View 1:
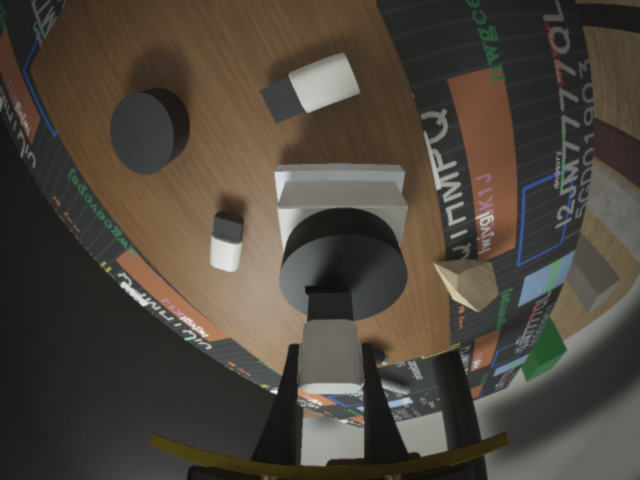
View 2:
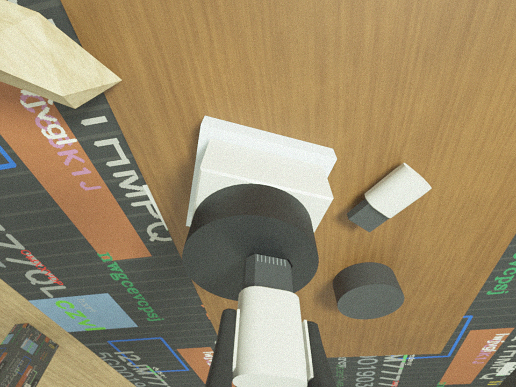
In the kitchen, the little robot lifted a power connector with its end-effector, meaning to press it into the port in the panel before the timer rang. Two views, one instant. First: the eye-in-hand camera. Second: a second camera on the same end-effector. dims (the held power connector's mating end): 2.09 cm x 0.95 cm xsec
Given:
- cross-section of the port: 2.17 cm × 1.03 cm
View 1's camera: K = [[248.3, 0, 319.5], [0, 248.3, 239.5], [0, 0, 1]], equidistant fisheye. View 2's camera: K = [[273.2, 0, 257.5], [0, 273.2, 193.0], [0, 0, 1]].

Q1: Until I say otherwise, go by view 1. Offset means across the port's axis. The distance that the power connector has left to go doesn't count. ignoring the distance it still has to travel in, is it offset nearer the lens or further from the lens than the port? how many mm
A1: further from the lens, 2.5 mm
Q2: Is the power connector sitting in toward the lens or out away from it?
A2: out
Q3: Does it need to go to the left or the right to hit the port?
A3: left
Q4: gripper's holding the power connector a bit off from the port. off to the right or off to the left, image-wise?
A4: to the right
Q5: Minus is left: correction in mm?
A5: -1.7 mm
